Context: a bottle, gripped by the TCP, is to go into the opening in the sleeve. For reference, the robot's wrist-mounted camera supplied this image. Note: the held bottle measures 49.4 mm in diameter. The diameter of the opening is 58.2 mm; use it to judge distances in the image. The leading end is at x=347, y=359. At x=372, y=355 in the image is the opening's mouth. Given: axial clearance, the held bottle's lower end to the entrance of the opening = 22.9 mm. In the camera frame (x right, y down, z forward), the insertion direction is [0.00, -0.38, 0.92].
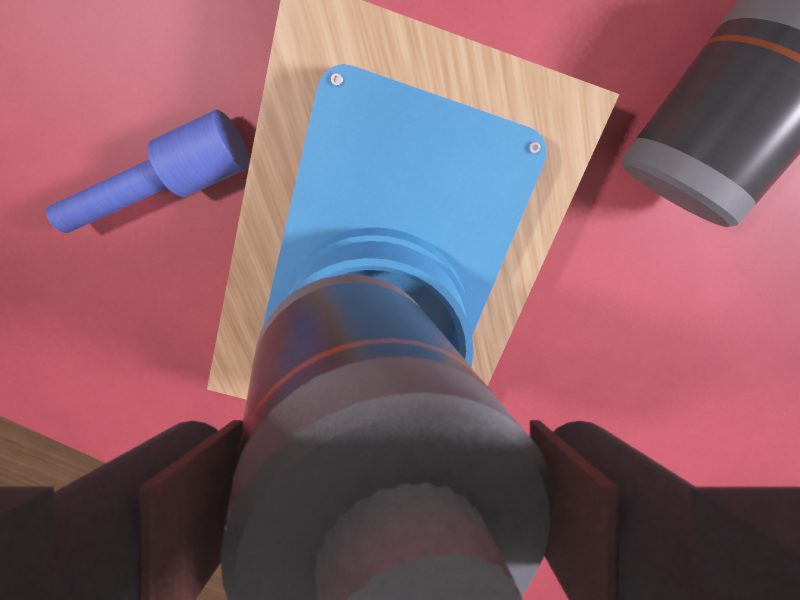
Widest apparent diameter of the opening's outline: 176 px
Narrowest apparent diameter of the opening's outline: 154 px
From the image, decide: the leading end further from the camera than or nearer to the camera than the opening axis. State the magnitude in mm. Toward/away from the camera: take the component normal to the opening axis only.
Nearer, 10.4 mm
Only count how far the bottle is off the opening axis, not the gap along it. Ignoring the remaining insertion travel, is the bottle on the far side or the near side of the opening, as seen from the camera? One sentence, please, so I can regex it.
It is on the near side.
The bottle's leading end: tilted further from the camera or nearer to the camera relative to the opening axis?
Further
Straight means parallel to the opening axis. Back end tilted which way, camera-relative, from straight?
Toward the camera.
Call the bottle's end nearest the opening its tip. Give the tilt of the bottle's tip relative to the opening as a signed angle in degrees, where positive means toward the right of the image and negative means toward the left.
-12°
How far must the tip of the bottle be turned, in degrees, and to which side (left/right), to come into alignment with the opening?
12 degrees, right
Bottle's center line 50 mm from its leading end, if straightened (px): x=318, y=497
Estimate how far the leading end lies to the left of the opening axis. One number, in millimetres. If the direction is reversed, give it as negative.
7.2
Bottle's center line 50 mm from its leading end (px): x=379, y=472
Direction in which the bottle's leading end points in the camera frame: [-0.22, -0.29, 0.93]
